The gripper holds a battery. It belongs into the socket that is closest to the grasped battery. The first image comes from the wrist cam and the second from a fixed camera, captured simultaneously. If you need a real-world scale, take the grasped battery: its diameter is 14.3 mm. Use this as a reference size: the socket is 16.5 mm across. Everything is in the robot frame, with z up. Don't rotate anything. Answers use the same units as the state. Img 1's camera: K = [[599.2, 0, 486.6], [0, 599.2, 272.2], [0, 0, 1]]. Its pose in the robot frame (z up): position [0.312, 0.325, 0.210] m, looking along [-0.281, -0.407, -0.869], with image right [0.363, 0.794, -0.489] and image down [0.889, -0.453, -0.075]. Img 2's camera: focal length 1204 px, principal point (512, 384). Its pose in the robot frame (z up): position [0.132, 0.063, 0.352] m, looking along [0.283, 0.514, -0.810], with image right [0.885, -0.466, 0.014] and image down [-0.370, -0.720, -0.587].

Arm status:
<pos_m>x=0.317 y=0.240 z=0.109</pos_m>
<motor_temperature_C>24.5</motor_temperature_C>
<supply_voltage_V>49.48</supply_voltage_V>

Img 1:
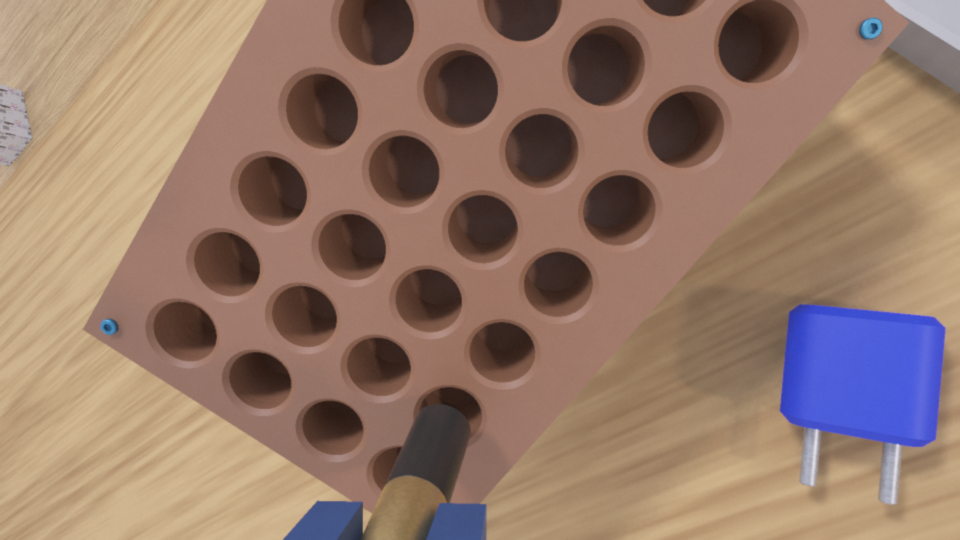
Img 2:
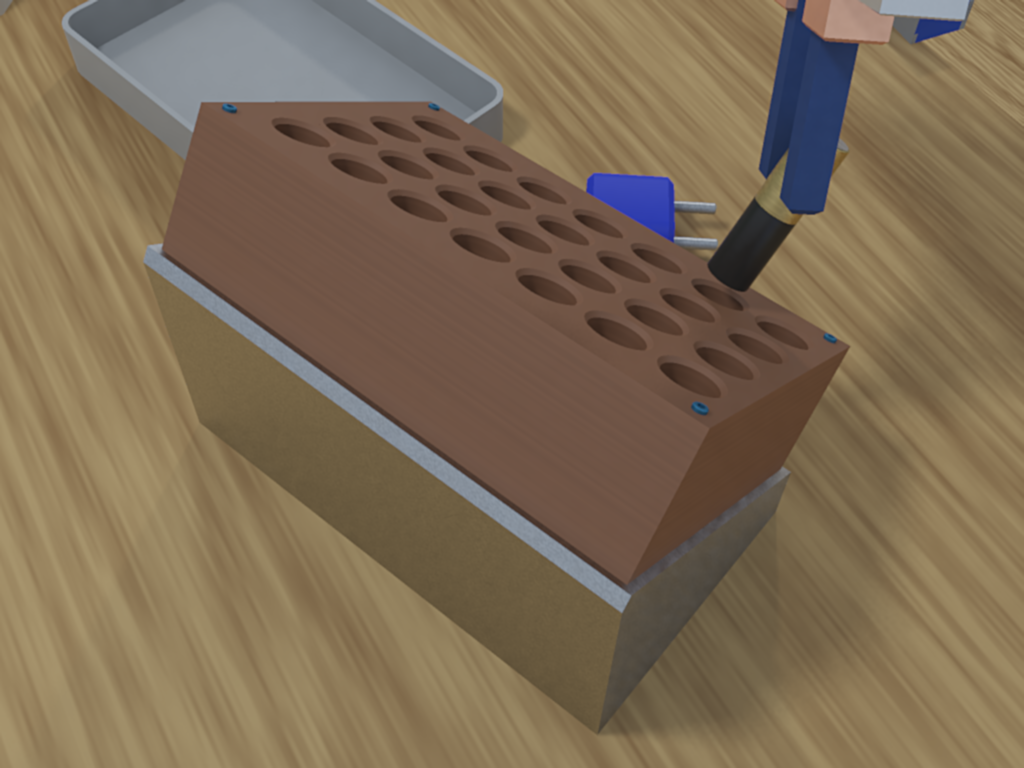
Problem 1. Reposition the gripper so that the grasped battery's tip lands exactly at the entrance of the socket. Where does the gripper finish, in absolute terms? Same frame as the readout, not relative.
x=0.315 y=0.239 z=0.103

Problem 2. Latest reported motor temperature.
24.5 C
